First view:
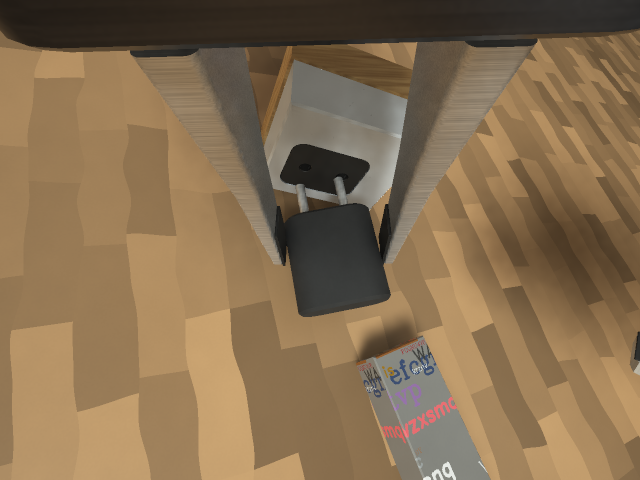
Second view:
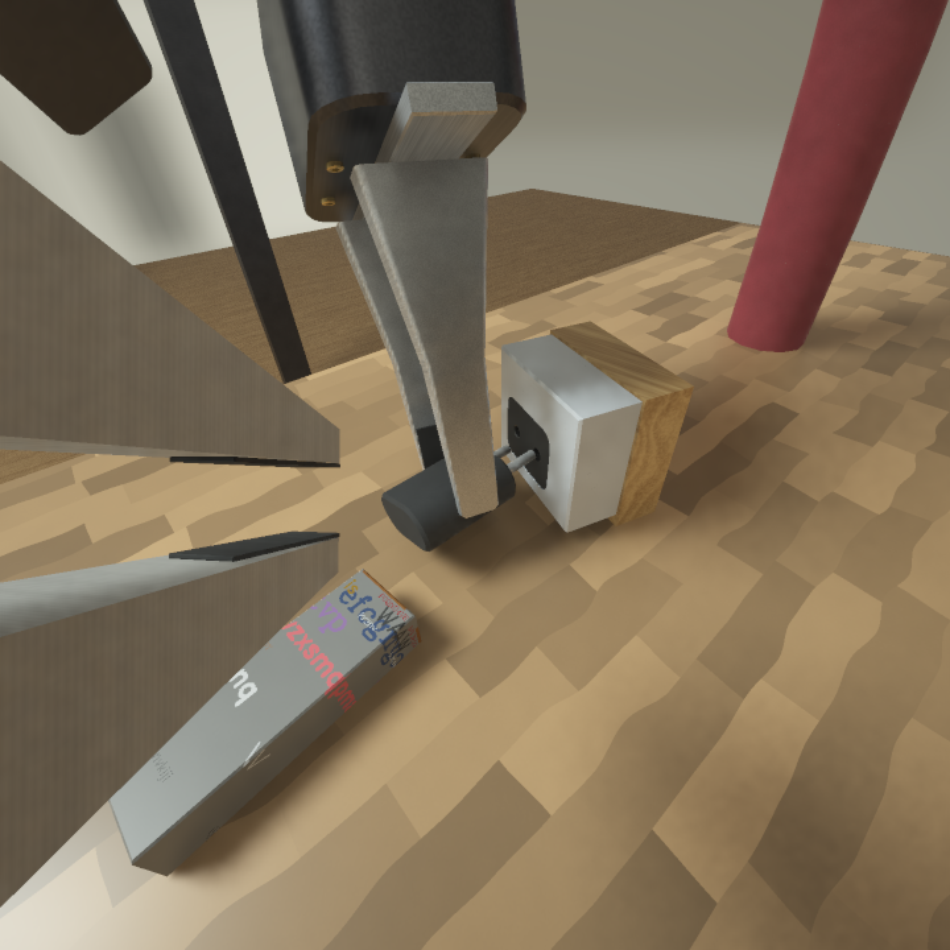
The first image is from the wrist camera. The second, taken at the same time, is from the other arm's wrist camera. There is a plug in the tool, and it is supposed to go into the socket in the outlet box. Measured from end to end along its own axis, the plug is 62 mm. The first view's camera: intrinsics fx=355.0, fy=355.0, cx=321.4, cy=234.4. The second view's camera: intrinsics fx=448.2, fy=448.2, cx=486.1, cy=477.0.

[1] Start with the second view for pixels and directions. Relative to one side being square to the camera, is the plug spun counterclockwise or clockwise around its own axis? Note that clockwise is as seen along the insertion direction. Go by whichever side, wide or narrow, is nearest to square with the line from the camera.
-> clockwise
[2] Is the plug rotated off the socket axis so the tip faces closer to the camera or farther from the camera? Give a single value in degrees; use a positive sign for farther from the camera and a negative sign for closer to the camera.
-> 8
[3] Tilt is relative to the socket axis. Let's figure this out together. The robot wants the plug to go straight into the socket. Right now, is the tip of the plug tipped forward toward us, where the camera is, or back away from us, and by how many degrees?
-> Back away from us, 8 degrees.
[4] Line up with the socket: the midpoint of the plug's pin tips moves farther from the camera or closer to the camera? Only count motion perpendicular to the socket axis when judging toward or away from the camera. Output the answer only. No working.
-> closer
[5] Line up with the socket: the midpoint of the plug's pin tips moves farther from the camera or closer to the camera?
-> closer
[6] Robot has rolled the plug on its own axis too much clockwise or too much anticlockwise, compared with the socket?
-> anticlockwise
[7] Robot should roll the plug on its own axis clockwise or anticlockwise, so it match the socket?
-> clockwise
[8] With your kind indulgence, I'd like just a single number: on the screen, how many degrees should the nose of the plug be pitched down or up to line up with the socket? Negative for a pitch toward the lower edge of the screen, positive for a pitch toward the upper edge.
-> -13°
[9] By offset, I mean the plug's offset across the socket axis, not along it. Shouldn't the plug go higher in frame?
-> Yes
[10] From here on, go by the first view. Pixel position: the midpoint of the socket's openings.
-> (323, 172)
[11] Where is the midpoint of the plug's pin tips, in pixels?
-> (318, 181)
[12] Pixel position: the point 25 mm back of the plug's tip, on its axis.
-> (328, 228)
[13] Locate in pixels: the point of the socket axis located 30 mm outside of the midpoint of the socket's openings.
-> (323, 226)
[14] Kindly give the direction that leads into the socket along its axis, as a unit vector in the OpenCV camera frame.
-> [0.01, -0.87, 0.48]
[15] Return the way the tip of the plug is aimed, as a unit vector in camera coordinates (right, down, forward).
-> [-0.19, -0.93, 0.33]
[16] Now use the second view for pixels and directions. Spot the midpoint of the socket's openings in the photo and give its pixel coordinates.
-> (526, 442)
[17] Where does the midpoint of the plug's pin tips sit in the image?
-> (520, 451)
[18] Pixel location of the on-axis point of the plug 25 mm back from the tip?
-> (476, 477)
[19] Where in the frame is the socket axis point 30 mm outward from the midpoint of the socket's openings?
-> (463, 461)
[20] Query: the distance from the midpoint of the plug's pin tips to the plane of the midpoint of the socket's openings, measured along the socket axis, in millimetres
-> 2.4
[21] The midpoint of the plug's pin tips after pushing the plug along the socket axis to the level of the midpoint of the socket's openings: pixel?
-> (525, 449)
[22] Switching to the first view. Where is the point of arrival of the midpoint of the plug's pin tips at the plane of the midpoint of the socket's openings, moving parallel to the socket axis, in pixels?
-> (318, 177)
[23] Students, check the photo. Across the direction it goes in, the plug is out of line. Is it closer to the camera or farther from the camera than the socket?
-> Farther
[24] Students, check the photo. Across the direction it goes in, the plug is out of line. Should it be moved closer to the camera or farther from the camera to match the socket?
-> Closer
